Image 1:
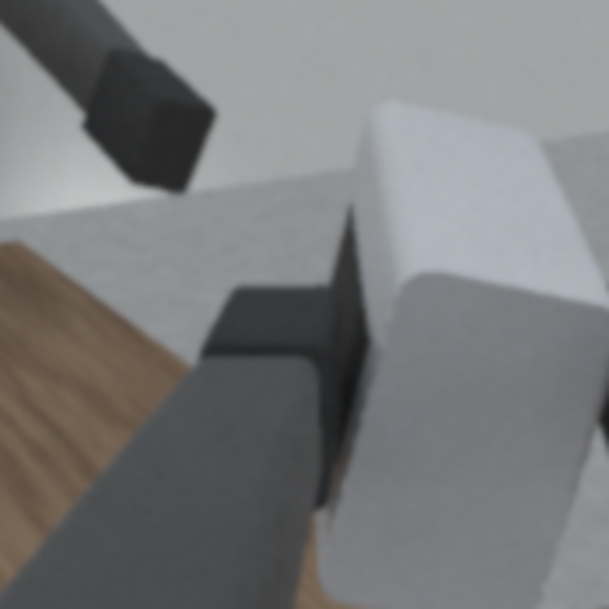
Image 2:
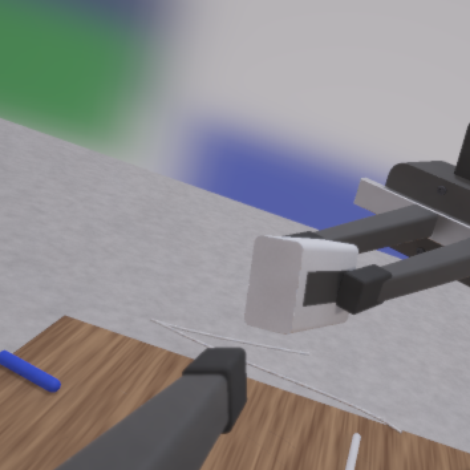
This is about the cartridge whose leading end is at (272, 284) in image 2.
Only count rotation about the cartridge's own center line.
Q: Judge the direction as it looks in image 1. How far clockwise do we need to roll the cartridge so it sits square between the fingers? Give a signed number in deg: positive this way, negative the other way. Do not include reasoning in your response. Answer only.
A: -15
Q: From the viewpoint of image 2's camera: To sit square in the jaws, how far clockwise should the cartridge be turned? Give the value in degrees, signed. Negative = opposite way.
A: 15
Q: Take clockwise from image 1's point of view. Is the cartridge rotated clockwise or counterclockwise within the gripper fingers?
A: Clockwise
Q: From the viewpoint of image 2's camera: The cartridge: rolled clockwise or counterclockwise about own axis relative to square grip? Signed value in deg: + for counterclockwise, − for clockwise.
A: 15
